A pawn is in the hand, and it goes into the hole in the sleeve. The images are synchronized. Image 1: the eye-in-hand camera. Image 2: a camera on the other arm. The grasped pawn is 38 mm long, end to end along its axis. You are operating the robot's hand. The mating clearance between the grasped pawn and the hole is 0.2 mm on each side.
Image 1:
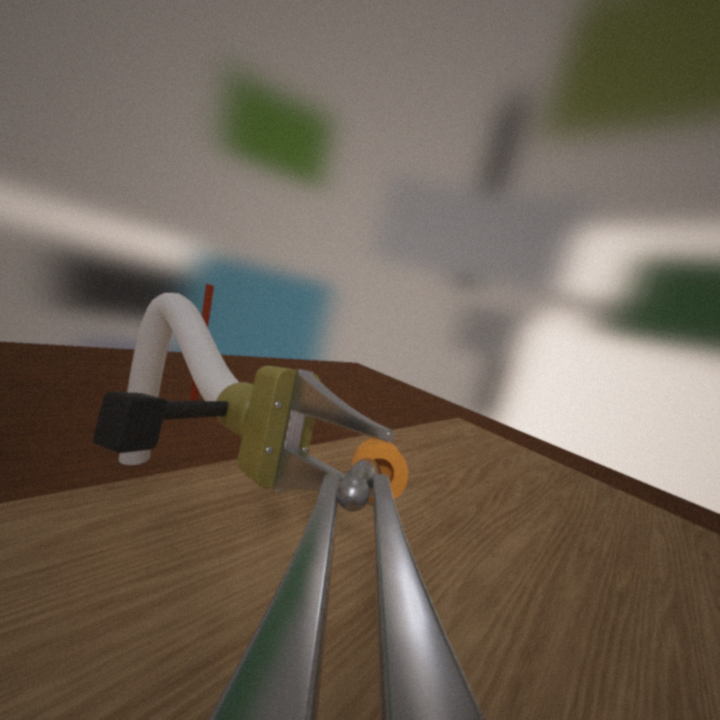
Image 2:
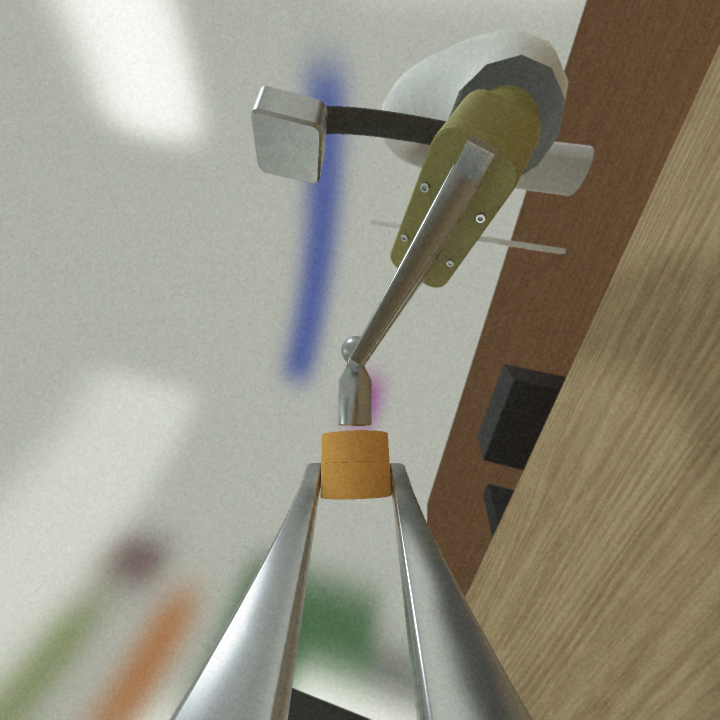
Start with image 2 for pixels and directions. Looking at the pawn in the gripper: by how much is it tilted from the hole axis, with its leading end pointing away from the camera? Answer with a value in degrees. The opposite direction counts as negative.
+10.5
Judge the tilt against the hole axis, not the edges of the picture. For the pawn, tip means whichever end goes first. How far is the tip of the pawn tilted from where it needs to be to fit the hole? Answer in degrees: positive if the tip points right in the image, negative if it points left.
-2.0°
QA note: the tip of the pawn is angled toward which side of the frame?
Left
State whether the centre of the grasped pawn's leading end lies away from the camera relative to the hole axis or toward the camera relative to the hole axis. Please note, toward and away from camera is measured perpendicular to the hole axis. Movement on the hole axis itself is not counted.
toward
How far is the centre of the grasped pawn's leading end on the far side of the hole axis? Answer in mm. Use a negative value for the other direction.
-6.4
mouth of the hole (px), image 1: [379, 473]
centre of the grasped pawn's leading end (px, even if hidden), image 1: [367, 472]
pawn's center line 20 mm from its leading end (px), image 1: [358, 484]
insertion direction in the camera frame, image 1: [0.01, 0.13, 0.99]
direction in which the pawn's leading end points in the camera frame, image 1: [0.19, 0.12, 0.97]
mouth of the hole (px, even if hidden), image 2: [354, 434]
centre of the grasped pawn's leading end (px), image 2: [354, 425]
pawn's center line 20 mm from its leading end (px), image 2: [355, 376]
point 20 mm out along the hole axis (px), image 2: [353, 389]
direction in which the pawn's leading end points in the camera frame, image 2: [-0.01, 0.98, -0.18]
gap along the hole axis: 3.1 mm
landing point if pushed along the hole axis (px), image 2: [354, 432]
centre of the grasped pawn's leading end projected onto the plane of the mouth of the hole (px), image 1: [366, 471]
